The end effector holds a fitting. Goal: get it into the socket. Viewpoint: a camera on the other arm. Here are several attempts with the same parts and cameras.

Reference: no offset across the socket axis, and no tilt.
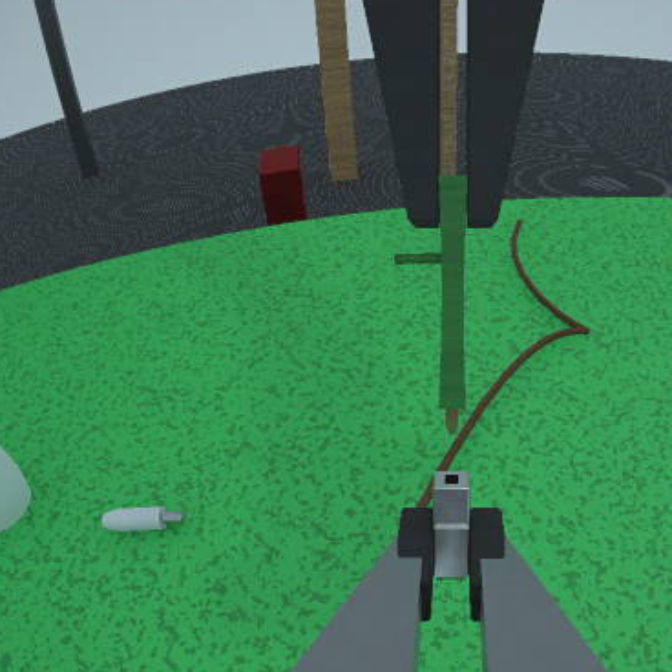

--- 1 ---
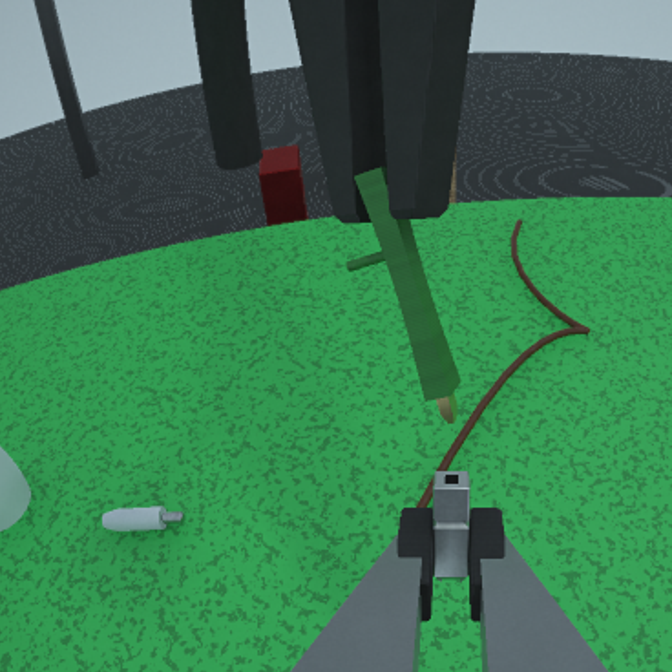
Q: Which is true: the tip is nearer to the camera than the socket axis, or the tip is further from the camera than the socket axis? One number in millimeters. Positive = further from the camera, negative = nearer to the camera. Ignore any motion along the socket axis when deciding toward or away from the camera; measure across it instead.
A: -2.3
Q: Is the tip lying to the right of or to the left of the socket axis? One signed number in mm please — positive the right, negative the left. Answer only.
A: 0.1
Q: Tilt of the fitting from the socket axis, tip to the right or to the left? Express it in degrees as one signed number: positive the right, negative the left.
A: 16
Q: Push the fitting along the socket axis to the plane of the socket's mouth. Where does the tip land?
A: [452, 482]
